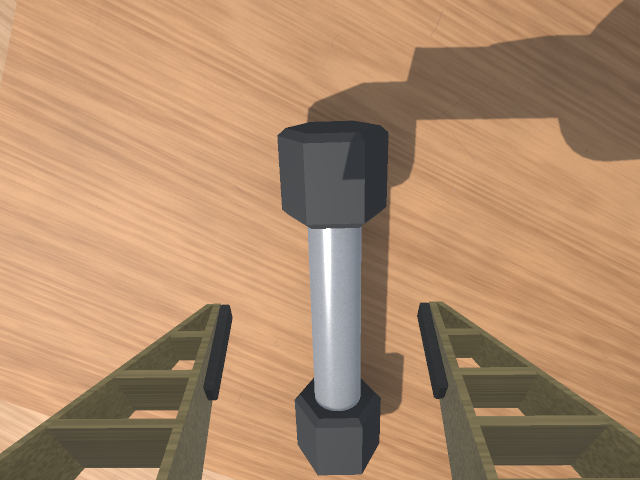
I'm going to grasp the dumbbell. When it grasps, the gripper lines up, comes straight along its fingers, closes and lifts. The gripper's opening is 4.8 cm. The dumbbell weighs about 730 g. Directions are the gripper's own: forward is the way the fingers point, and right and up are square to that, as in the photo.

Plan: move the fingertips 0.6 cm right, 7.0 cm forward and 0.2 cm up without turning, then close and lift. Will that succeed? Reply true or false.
false

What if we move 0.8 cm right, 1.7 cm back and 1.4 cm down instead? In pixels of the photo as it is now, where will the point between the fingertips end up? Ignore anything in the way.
(355, 397)

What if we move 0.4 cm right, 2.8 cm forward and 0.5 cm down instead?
(335, 247)

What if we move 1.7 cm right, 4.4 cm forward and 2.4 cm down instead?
(371, 255)

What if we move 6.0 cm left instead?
(94, 311)

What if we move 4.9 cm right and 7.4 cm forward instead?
(451, 154)

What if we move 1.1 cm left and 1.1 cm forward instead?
(284, 279)
